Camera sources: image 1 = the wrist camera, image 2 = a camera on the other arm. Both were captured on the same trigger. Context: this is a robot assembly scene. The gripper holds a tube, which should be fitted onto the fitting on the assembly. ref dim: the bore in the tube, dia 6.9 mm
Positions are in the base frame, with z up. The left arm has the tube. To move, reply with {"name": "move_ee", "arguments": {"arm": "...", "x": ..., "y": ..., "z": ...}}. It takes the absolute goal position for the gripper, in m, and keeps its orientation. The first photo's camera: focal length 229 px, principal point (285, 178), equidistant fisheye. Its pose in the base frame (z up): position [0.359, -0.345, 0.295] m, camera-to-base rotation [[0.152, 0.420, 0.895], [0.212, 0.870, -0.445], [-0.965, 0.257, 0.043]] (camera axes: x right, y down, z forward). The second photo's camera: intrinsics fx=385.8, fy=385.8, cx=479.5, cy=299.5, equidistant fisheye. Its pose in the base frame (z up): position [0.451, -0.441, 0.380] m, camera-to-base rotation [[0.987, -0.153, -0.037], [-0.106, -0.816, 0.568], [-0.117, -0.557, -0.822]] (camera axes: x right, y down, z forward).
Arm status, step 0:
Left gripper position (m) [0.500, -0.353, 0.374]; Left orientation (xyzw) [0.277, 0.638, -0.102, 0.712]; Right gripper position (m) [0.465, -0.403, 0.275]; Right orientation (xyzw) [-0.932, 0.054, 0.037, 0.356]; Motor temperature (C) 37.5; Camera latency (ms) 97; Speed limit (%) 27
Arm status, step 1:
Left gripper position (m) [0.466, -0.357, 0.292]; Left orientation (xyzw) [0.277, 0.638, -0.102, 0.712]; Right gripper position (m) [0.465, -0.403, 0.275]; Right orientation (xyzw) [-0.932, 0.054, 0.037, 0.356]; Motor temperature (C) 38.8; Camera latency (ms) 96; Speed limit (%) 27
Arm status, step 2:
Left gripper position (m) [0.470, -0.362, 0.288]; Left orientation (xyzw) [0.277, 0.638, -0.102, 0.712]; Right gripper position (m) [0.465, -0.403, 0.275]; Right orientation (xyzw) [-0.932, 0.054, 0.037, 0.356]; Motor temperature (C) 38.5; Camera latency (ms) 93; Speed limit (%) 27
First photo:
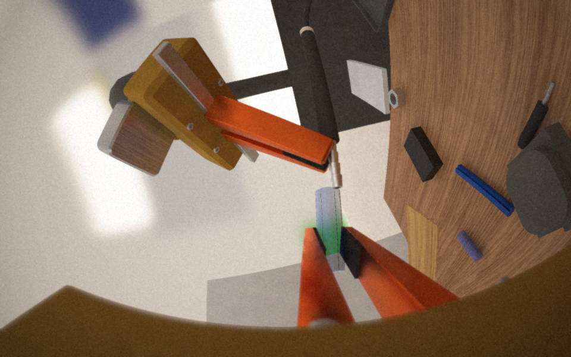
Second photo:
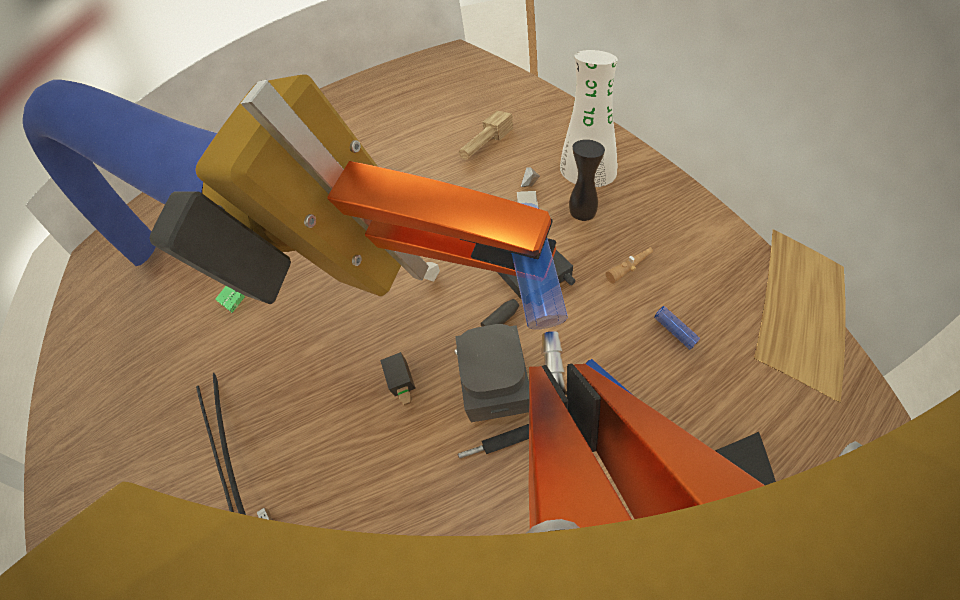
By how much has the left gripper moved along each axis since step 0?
[-0.030, -0.009, -0.086]
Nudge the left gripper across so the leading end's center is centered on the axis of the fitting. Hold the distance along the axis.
{"name": "move_ee", "arguments": {"arm": "left", "x": 0.471, "y": -0.361, "z": 0.283}}
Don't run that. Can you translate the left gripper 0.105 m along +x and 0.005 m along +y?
{"name": "move_ee", "arguments": {"arm": "left", "x": 0.575, "y": -0.357, "z": 0.288}}
